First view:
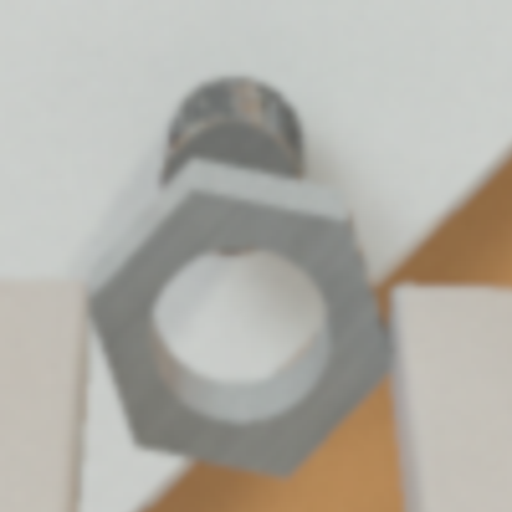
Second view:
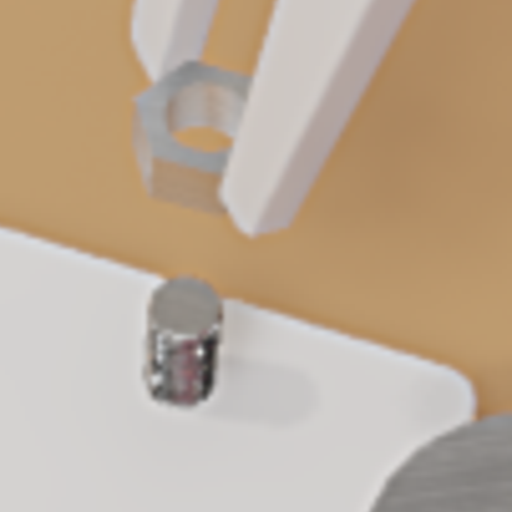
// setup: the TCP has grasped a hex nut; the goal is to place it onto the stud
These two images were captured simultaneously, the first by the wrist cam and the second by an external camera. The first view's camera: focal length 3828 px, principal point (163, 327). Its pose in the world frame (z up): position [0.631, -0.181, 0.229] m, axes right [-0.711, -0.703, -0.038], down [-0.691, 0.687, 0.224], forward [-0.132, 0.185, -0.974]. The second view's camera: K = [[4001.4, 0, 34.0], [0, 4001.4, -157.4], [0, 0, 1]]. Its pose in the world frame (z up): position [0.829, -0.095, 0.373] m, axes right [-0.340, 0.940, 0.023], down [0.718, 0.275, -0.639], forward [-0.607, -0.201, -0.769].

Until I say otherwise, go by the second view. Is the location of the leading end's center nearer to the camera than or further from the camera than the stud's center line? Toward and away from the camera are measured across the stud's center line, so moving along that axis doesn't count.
Further

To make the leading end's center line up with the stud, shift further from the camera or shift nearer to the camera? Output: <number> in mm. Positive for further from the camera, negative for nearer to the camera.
-1.2

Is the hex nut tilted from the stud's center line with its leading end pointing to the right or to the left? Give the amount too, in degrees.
Left, 1°

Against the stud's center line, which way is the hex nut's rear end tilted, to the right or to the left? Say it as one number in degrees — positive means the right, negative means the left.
1

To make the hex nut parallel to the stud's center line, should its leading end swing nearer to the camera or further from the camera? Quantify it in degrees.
Further, 3°
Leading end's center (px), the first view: (239, 298)
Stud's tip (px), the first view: (231, 186)
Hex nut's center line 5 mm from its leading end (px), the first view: (240, 325)
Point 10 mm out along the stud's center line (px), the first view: (227, 222)
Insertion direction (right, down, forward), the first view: [0.04, -0.22, 0.97]
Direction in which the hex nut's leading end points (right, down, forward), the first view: [0.01, -0.26, 0.97]
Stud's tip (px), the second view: (185, 306)
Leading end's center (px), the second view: (202, 159)
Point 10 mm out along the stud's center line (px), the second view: (190, 252)
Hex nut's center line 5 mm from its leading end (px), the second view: (205, 128)
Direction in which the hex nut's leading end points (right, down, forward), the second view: [-0.04, 0.67, 0.74]
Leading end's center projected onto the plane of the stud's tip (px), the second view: (189, 296)
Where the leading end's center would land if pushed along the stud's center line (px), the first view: (247, 201)

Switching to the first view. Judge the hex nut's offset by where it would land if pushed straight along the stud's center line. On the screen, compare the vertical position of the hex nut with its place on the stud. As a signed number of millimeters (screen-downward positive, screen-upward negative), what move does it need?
-0.8 mm
